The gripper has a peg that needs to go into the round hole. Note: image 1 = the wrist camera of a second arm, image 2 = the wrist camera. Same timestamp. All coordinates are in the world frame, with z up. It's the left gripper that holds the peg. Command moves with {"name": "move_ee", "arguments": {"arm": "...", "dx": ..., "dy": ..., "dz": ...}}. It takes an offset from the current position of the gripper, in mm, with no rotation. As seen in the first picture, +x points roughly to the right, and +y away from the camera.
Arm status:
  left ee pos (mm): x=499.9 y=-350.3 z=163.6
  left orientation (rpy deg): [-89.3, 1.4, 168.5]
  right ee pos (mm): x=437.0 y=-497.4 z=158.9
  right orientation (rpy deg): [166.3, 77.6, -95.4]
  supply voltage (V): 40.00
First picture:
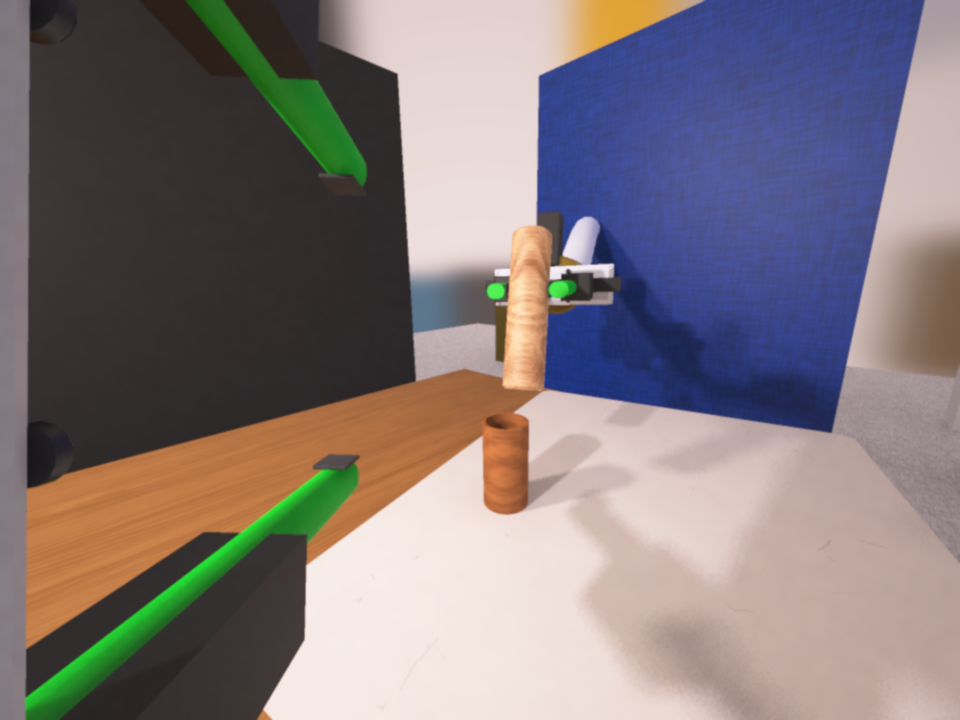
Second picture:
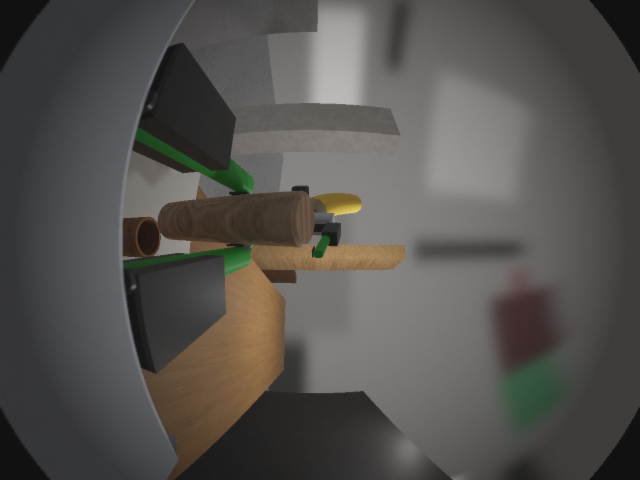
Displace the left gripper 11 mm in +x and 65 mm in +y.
{"name": "move_ee", "arguments": {"arm": "left", "dx": 11.0, "dy": 65.0, "dz": 0.0}}
